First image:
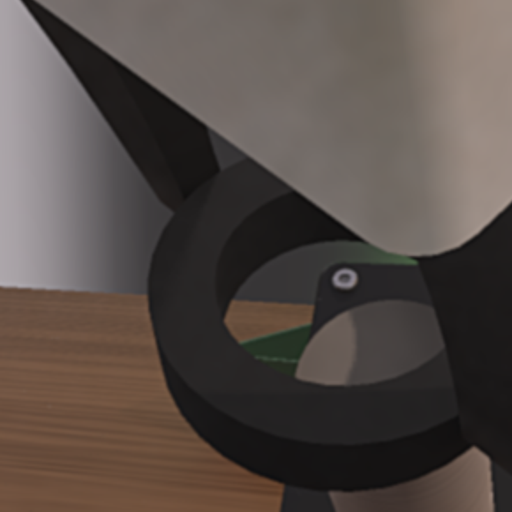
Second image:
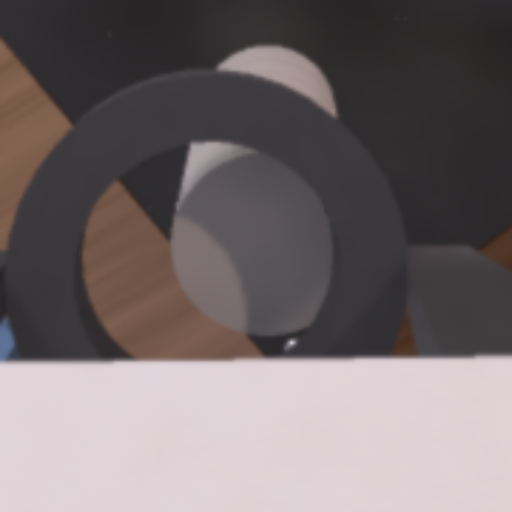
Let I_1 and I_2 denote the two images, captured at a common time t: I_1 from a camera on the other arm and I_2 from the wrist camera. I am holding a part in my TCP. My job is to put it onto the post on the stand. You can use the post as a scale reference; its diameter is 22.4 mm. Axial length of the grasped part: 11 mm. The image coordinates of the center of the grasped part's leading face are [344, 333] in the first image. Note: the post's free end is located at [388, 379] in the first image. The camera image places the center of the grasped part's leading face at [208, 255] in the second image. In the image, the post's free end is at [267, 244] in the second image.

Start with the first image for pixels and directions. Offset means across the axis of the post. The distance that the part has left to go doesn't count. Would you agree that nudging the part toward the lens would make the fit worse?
No
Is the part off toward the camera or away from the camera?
away from the camera
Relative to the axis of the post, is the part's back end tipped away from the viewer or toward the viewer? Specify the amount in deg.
Away, 2°
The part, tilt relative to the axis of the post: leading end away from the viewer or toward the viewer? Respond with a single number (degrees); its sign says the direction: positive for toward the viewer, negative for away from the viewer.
2
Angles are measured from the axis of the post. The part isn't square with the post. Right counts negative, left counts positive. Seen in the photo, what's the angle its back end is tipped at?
-9°
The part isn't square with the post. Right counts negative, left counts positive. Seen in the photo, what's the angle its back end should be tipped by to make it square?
9°
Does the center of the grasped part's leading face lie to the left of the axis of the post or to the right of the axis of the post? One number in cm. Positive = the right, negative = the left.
-0.37
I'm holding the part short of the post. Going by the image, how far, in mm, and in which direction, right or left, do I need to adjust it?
3.7 mm, right
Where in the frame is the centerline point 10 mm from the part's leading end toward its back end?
[344, 281]
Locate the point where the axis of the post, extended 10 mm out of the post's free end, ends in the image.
[378, 335]
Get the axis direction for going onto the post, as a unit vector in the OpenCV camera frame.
[0.04, 0.50, 0.87]
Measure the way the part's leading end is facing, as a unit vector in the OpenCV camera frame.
[-0.10, 0.56, 0.82]
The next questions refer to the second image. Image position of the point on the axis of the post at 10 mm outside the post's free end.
[267, 276]
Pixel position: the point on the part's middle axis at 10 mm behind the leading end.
[209, 275]
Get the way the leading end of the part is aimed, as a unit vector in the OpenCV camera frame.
[-0.09, -0.02, 1.00]
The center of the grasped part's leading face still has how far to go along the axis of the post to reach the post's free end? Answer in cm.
0.34 cm
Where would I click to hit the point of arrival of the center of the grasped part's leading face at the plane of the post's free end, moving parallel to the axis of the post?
[210, 245]
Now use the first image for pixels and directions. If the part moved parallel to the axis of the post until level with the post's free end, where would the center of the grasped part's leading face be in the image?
[348, 348]
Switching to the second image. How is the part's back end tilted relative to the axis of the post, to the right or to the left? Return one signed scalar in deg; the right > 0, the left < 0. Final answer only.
2
